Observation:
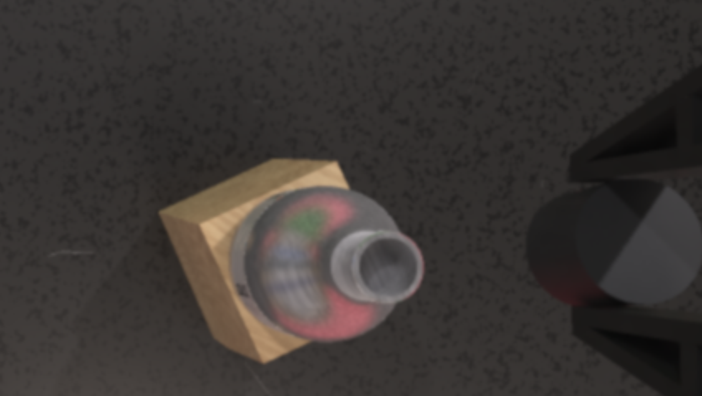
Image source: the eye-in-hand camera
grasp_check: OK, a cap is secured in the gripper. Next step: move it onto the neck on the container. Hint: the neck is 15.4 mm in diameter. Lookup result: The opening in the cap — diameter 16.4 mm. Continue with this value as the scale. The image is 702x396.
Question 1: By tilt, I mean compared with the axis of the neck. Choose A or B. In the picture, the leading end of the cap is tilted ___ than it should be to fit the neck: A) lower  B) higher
A

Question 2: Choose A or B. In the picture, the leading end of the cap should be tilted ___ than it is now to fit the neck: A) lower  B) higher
B

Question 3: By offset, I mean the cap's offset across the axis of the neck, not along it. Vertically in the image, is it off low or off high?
High

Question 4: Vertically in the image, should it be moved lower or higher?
Lower

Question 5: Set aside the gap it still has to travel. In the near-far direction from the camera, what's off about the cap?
It's too far from the camera.
